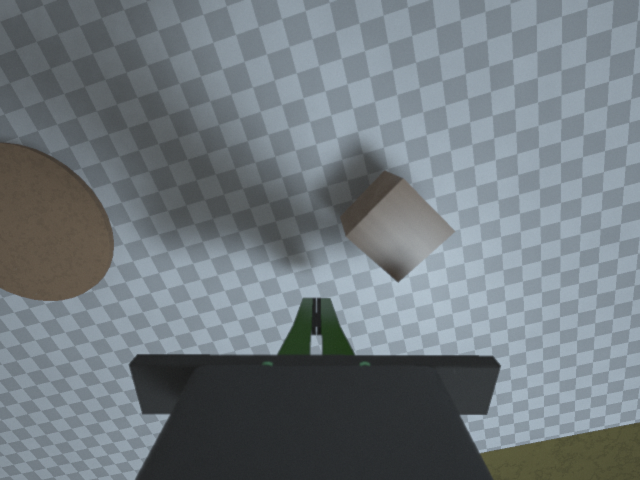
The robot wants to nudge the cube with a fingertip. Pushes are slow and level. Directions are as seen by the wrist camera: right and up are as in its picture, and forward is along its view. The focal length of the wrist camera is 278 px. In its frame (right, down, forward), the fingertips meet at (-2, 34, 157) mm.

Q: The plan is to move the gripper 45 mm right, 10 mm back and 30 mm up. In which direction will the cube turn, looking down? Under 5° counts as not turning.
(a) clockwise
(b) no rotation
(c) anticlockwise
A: c

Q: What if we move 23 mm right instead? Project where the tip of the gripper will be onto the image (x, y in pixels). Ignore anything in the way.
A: (357, 300)
